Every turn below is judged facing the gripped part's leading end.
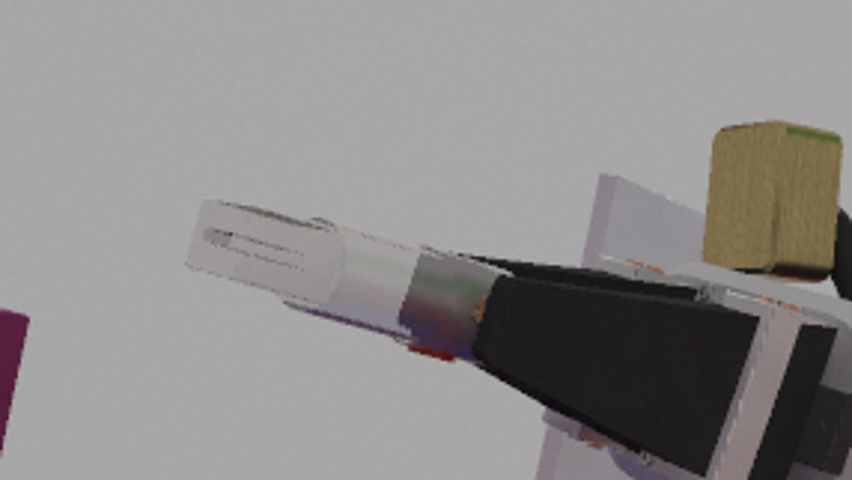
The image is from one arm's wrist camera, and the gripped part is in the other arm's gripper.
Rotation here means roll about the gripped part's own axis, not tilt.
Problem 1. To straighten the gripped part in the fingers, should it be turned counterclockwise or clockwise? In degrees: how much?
4° clockwise
